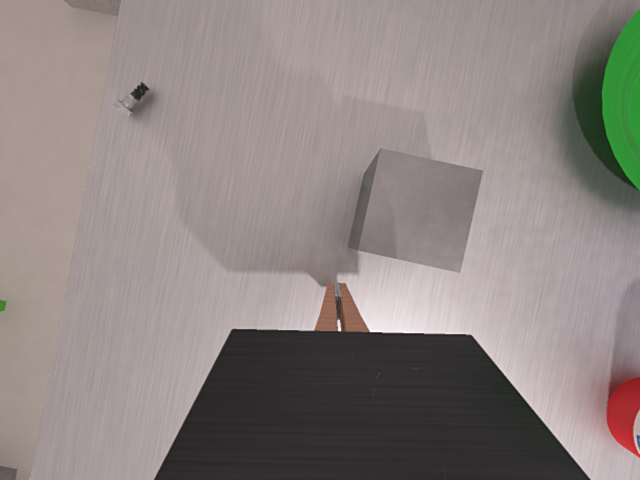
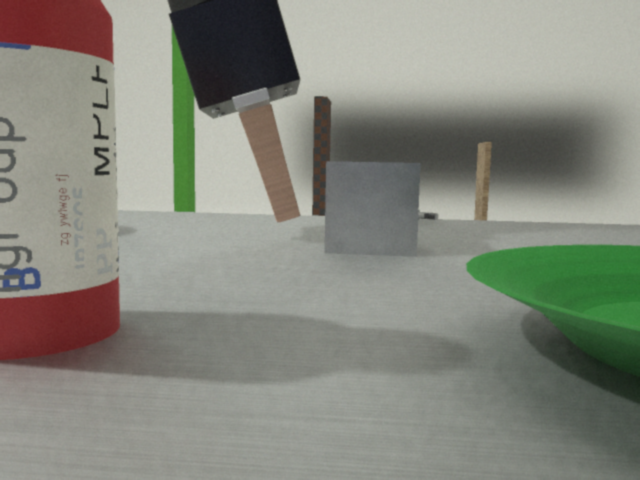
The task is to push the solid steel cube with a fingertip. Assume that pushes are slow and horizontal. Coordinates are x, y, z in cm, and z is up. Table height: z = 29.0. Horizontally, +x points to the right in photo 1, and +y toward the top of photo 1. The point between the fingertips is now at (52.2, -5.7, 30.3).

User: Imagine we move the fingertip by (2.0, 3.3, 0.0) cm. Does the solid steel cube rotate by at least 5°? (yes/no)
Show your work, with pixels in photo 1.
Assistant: The push goes from (336, 293) to (369, 237).
In photo 1, it goes mostly up.
The center of mass is at (404, 215). Projected to the push's height, it's at (398, 216).
The push's line passes left of the center of mass.
Pushing up, left of the center of mass, turns it clockwise.
Answer: yes
